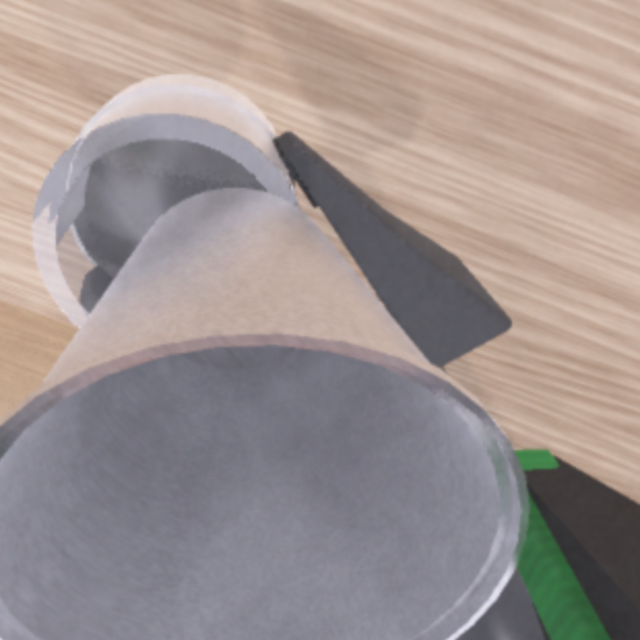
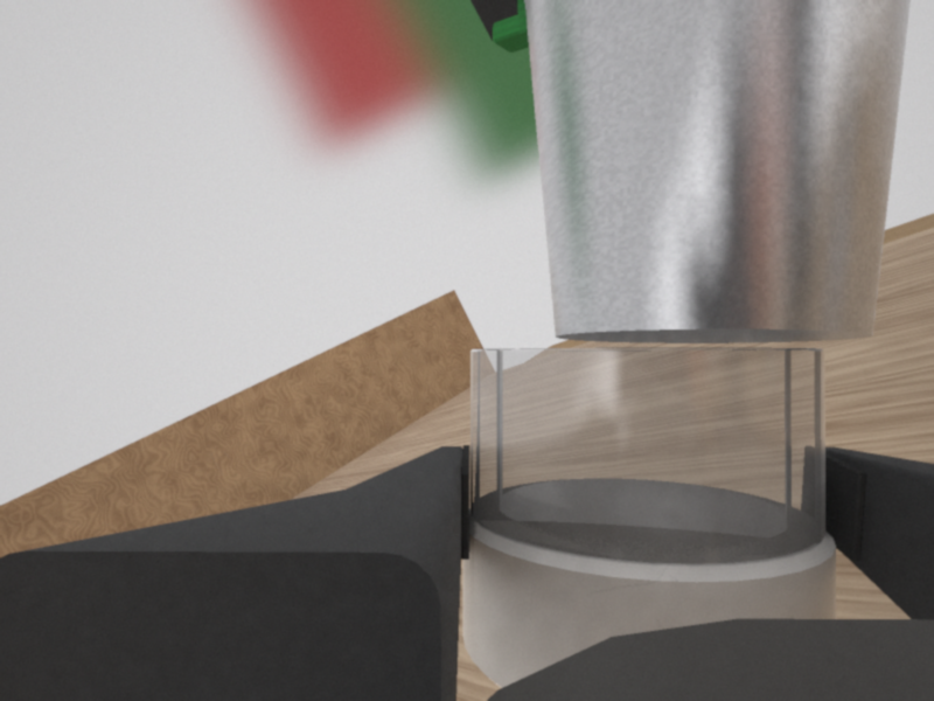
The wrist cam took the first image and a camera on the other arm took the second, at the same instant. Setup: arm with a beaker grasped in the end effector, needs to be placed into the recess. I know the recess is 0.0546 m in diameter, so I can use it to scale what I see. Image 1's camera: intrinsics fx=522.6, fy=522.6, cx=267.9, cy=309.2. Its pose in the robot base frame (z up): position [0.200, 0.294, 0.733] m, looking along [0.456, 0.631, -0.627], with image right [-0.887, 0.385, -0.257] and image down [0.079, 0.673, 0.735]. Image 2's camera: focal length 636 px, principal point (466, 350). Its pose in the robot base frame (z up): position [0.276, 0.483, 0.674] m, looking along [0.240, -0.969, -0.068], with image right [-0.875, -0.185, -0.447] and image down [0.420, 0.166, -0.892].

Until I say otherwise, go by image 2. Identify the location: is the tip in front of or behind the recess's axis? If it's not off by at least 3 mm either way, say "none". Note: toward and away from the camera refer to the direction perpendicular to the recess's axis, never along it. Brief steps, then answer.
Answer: Image 2: tip at (701, 337), recess at (635, 349)
Image 1: tip at (236, 287), recess at (173, 255)
Let g be the gap along the axis, d the offset away from image 2's camera, and s the offset to the right in image 2
s ≈ 11.6 mm
In image 2 it looks 2.0 mm out along the axis: 1.0 g - 0.01 d = 2.0
In image 1 it looks 4.6 mm out along the axis: 0.42 g - 0.77 d - 0.49 s = 4.6
Solving: g = 1.9 mm, d = -12.3 mm
So: in front

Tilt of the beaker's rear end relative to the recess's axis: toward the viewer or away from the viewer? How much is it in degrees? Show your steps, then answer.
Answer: Tip at (701, 337)
50 mm back along its center line: (702, 51)
If it were straight, that would be at (700, 49)
The difference has a component of 2.7 px away from the viewer
At about 2.65 px/mm, that's 2.7 / 2.65 = 1.0 mm
Its rear end leans asin(1.0 / 50) = 1° that way, so its tip points toward the viewer
So: 1° away

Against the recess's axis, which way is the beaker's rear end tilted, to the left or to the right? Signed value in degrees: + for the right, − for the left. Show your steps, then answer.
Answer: Tip at (701, 337)
50 mm back along its center line: (702, 51)
If it were straight, that would be at (700, 49)
The difference has a component of 1.8 px to the right
At about 6.17 px/mm, that's 1.8 / 6.17 = 0.3 mm
Its rear end leans asin(0.3 / 50) = 0° that way
So: 0
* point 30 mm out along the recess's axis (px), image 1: (160, 320)
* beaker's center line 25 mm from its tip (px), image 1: (238, 342)
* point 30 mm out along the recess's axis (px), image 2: (635, 197)
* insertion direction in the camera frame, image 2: [0.00, 1.00, -0.01]
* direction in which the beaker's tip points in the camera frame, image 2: [-0.01, 1.00, -0.03]
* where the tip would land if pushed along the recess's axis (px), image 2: (701, 348)
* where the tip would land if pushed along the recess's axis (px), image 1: (235, 283)
